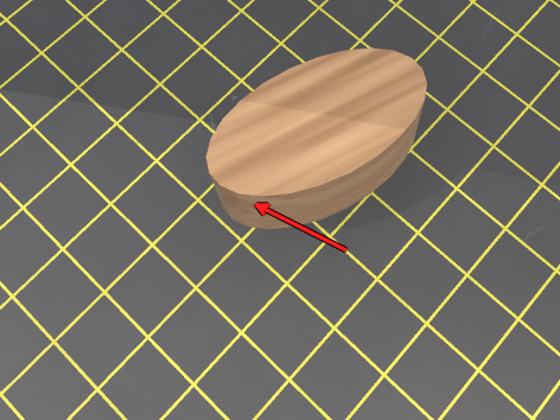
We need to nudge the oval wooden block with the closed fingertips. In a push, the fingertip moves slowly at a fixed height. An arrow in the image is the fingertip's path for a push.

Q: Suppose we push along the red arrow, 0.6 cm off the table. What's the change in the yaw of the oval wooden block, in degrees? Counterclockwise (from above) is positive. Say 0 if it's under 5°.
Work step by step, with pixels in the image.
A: The push goes from (345, 249) to (257, 205).
In the image, it goes mostly left.
The center of mass is at (319, 140). Projected to the push's height, it's at (319, 154).
The push's line passes below the center of mass.
Pushing left, below the center of mass, turns it clockwise.
Answer: -29
